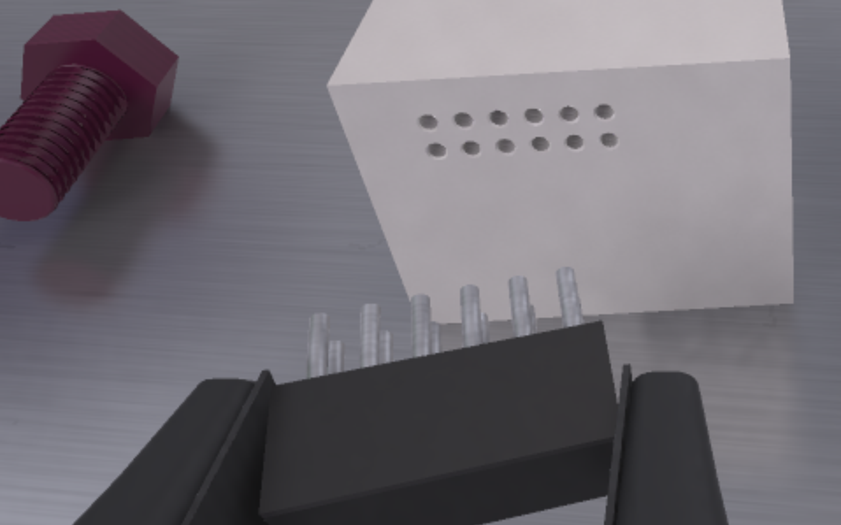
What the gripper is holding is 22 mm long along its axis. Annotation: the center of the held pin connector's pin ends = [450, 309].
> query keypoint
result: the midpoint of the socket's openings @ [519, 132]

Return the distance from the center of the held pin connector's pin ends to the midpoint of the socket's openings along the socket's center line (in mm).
40.8 mm

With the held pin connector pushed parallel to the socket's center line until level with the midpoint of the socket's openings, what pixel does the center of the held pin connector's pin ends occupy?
[508, 97]

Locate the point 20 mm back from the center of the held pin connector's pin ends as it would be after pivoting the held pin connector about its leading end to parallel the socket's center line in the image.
[406, 469]

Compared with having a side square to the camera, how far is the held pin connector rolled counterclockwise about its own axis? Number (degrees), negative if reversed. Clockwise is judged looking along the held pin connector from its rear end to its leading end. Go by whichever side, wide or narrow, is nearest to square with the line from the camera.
10

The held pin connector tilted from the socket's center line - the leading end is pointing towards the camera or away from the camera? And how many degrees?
towards, 3°

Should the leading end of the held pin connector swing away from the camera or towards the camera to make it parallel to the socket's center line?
away

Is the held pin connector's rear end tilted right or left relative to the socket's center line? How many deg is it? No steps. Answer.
right, 14°

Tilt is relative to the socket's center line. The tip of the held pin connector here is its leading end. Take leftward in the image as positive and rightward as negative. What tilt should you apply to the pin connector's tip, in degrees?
-14°

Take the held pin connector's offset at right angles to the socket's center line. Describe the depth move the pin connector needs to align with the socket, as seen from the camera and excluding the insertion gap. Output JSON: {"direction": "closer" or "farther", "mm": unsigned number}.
{"direction": "farther", "mm": 5.6}

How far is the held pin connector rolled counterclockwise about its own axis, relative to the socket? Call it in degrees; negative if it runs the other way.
-2

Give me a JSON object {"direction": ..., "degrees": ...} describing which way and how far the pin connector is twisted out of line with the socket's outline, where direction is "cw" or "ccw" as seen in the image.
{"direction": "cw", "degrees": 2}
